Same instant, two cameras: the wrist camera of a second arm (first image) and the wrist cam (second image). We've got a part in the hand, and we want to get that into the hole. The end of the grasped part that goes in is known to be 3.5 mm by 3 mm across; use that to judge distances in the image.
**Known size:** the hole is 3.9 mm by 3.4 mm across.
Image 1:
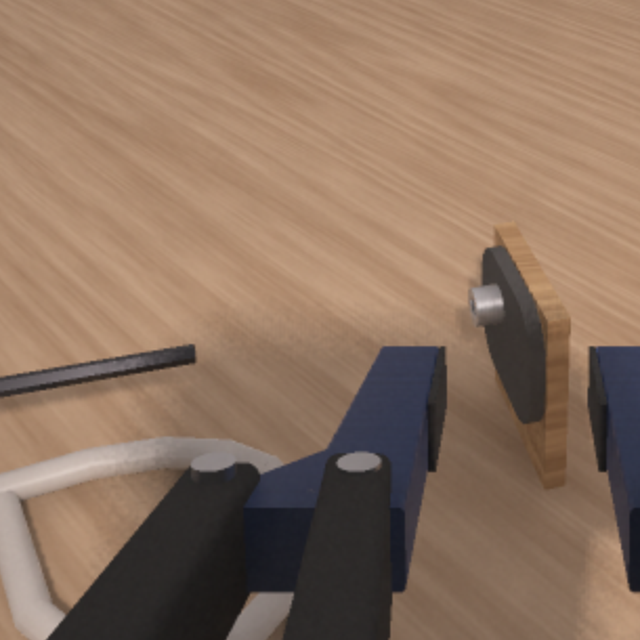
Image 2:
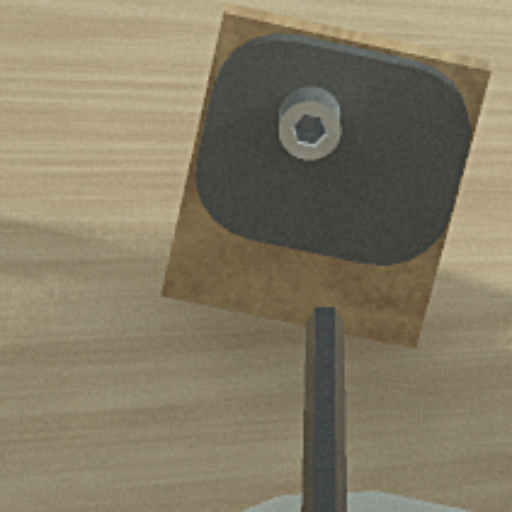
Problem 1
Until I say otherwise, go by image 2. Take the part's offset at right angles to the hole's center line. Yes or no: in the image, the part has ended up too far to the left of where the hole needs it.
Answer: No
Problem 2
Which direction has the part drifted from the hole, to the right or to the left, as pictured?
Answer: It has drifted to the right.
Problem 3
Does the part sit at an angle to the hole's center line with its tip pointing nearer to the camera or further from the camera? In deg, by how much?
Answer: 0 degrees
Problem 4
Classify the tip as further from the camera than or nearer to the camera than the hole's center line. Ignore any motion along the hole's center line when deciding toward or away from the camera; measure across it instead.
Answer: Nearer
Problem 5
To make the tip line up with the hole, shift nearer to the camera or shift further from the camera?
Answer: Further
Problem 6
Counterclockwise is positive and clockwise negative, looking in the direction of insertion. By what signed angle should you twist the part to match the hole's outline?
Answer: -13°
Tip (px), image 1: (195,353)
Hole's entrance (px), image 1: (472,307)
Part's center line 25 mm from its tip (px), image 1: (45,379)
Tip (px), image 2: (325,320)
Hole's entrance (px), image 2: (309,130)
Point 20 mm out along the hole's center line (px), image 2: (307,197)
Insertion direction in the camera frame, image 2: [0.00, -0.30, 0.96]
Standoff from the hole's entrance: 51.4 mm
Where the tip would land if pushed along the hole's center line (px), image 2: (325,120)
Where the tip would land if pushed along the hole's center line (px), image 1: (474,304)
